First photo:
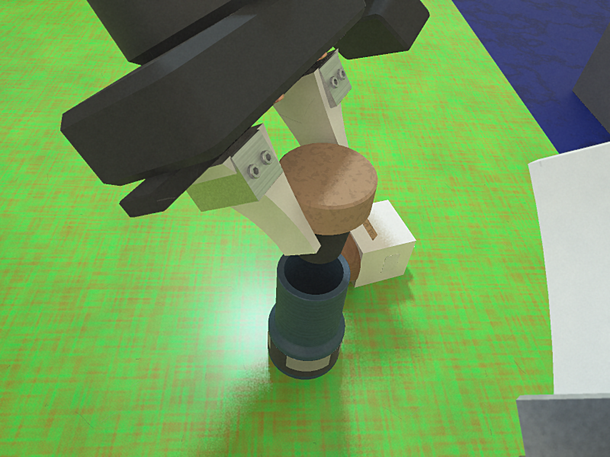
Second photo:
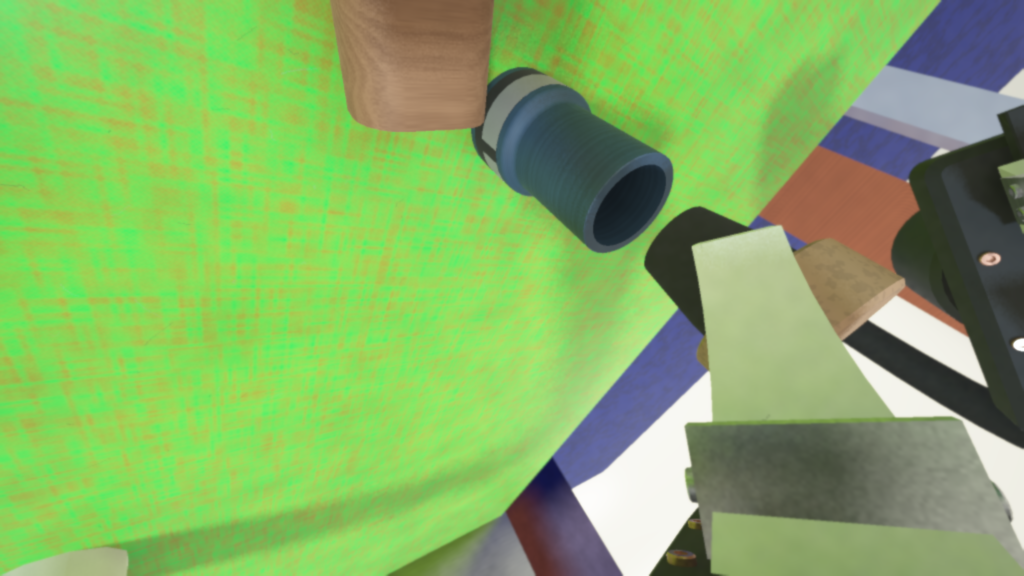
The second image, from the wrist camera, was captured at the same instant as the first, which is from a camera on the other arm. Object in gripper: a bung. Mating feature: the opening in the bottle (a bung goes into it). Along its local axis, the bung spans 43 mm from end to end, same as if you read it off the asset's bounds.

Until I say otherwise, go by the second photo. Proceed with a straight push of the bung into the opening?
Yes. It's lined up and straight, so slide it straight in.
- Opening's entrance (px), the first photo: (313, 269)
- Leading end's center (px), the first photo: (317, 244)
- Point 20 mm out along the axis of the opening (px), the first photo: (317, 243)
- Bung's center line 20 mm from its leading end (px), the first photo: (321, 213)
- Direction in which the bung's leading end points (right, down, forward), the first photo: [-0.06, 0.69, 0.72]
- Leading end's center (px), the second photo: (675, 241)
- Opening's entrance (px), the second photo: (629, 208)
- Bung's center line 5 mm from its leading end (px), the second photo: (688, 251)
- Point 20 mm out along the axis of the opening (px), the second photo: (676, 243)
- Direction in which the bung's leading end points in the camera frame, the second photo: [-0.48, -0.65, 0.59]
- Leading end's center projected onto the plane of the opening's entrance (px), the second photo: (630, 207)
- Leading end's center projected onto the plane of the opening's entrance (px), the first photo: (314, 270)
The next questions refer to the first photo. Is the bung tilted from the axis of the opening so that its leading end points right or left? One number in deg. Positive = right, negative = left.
0
